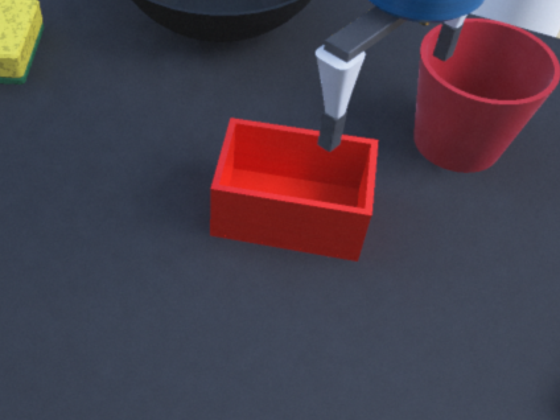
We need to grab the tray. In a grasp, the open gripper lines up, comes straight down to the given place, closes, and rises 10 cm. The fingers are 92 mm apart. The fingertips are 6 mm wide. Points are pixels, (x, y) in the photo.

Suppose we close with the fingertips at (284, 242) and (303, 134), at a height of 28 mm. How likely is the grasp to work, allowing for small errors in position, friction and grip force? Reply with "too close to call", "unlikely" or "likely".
likely
